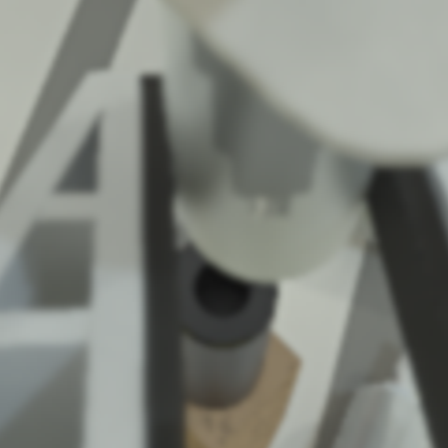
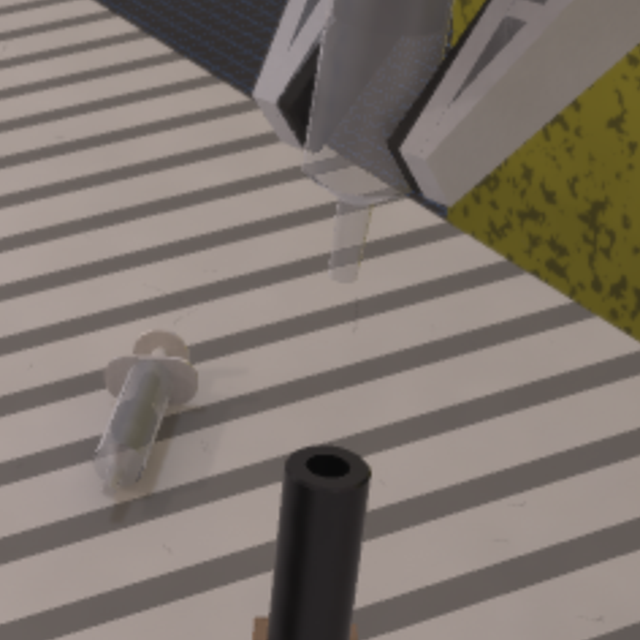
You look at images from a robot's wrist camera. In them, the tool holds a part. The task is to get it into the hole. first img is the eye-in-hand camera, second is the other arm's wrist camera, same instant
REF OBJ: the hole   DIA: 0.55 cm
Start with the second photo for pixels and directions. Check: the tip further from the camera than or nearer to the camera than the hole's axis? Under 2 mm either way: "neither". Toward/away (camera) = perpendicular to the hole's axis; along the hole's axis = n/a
Further
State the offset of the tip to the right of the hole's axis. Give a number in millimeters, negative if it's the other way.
-0.8
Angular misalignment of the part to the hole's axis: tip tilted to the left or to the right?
Left
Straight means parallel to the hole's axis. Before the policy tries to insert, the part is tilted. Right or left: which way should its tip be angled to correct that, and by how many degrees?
Right, 3 degrees
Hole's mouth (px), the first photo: (222, 287)
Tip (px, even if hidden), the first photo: (264, 231)
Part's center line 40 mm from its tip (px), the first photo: (279, 49)
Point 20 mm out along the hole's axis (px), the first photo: (229, 222)
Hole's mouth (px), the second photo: (328, 466)
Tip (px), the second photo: (342, 277)
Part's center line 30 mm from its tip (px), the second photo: (385, 29)
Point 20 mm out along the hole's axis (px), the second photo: (344, 320)
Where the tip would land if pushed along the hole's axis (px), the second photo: (322, 452)
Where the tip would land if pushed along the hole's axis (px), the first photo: (250, 309)
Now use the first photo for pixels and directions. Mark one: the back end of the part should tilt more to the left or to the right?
right
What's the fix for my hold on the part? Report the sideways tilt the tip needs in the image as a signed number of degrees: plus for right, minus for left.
-2°
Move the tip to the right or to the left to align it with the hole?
Left
